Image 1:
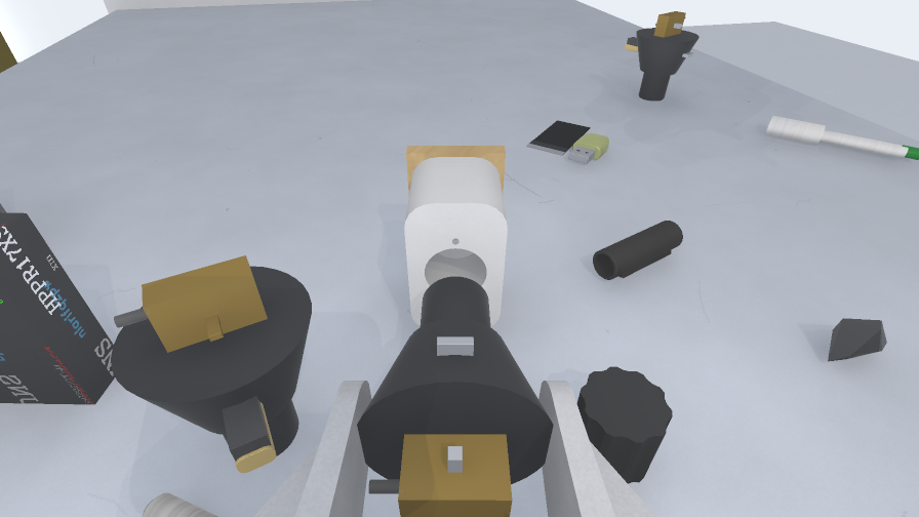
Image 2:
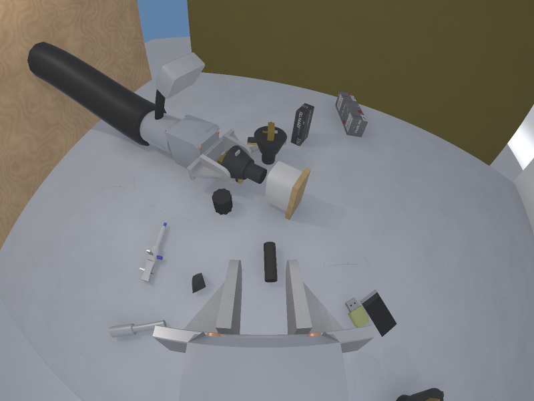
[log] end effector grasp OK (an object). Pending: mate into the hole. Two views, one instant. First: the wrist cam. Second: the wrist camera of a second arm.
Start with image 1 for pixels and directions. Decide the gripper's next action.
It's lined up and straight, so guide it straight in.

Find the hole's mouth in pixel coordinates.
[455, 273]

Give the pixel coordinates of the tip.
[455, 300]

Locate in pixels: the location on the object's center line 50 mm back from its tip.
[455, 456]

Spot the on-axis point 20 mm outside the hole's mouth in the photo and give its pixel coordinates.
[455, 317]

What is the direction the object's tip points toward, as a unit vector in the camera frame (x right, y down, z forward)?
[0.00, -0.61, 0.79]

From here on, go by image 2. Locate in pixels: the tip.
[263, 176]

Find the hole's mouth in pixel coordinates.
[272, 181]

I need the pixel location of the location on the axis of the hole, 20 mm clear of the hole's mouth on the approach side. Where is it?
[258, 174]

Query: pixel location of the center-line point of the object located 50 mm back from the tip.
[229, 160]

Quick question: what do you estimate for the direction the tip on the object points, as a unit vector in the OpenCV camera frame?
[0.86, 0.45, -0.25]

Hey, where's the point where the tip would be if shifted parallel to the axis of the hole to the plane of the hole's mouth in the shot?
[272, 181]

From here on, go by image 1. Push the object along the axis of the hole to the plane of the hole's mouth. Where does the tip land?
[455, 273]
